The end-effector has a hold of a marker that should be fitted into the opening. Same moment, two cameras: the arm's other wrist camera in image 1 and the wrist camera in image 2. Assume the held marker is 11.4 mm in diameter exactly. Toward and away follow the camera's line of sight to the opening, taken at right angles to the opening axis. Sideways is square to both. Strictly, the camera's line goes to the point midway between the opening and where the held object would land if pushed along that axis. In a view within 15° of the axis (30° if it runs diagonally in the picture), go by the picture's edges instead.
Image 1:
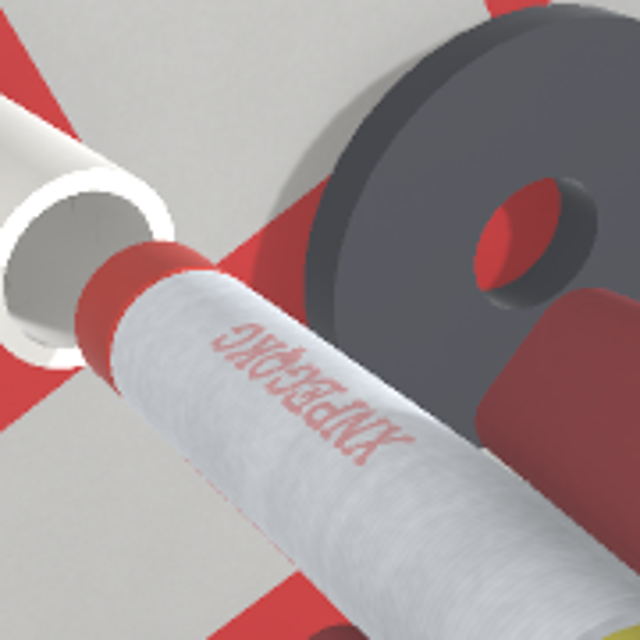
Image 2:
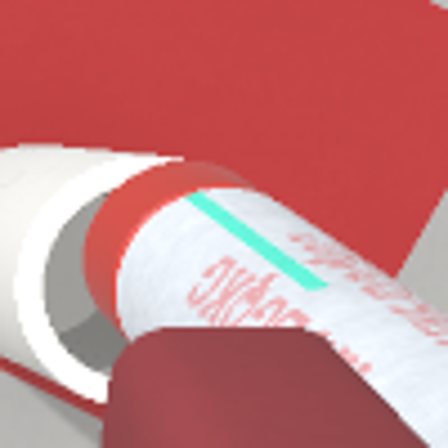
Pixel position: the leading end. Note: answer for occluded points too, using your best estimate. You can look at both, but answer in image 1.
[144, 311]
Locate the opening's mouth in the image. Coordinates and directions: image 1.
[80, 271]
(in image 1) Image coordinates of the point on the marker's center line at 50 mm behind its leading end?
[470, 582]
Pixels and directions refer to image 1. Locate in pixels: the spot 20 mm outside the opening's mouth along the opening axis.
[209, 366]
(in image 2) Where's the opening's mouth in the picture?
[143, 282]
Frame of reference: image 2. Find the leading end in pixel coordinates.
[172, 249]
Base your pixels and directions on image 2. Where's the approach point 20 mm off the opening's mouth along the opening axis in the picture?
[238, 310]
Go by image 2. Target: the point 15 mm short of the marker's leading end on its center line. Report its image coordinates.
[245, 309]
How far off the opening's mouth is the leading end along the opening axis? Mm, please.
6.4 mm
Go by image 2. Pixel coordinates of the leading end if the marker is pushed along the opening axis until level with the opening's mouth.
[144, 242]
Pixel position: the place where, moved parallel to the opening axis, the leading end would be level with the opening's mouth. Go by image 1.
[105, 282]
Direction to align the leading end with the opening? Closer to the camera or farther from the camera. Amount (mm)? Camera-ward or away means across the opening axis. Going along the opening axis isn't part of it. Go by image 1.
closer, 2.5 mm
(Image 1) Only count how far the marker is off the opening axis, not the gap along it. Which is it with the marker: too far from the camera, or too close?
Too far from the camera, 2.5 mm.
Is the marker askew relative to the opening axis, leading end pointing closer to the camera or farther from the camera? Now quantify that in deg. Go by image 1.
farther, 9 degrees
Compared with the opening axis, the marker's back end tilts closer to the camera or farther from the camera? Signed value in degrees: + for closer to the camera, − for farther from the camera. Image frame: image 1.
9
